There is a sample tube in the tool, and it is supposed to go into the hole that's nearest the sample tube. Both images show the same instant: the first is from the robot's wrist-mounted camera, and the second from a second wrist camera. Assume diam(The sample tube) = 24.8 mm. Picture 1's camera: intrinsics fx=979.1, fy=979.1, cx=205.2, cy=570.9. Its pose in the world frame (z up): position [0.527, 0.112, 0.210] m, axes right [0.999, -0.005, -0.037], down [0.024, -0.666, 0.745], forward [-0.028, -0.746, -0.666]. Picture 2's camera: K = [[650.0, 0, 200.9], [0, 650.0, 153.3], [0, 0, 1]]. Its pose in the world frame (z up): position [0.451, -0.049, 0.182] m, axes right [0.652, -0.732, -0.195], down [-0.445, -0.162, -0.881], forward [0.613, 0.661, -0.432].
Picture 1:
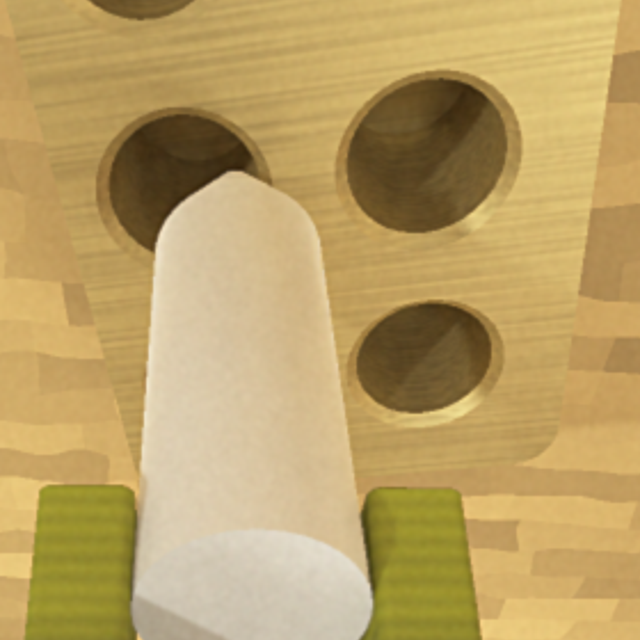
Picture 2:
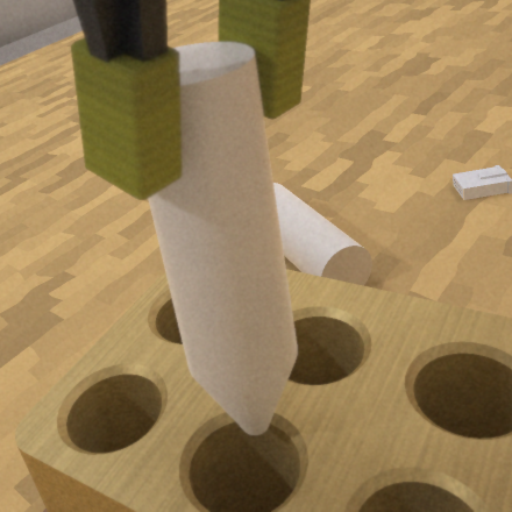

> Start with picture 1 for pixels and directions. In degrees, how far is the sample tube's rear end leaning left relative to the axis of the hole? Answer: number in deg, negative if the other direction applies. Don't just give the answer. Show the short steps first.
Tip at (235, 189)
50 mm back along its center line: (242, 374)
If it were straight, that would be at (228, 374)
The difference has a component of 13.3 px right
At about 7.64 px/mm, that's 13.3 / 7.64 = 1.7 mm
Its rear end leans asin(1.7 / 50) = 2° that way, so its tip points left
So: -2
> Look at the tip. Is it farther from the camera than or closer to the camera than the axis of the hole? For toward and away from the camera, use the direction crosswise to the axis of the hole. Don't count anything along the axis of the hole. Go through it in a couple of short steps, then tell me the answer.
Picture 1: tip at (235, 189), hole at (184, 197)
Picture 2: tip at (255, 424), hole at (242, 460)
Let g be the gap along the axis, d the offset away from picture 1's camera, and s the offset to the right in picture 1
s ≈ 8.4 mm
In picture 1 it looks -2.3 mm out along the axis: 0.46 g + 0.89 d - 0.05 s = -2.3
In picture 2 it looks 6.7 mm out along the axis: 0.63 g - 0.63 d + 0.45 s = 6.7
Solving: g = 1.7 mm, d = -3.0 mm
So: closer
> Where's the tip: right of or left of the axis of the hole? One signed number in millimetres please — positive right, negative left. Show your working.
Tip at (235, 189), hole at (184, 197)
Gap along the axis ≈ 1.6 mm
Pushed straight in, it lands at (235, 184)
Its miss has a component of 50.1 px right
Scale that way ≈ 5.99 px/mm
Offset = 50.1 / 5.99 = 8.4 mm
So: 8.4
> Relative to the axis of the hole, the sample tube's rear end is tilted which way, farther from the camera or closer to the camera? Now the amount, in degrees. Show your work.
If it were straight, the sample tube would be seen about 27° from end-on
It's seen about 27° from end-on
Its rear end leans 27 - 27 = 0°
So: 0°
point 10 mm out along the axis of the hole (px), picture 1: (181, 228)
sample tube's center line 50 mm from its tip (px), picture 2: (222, 249)
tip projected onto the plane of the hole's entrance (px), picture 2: (256, 429)
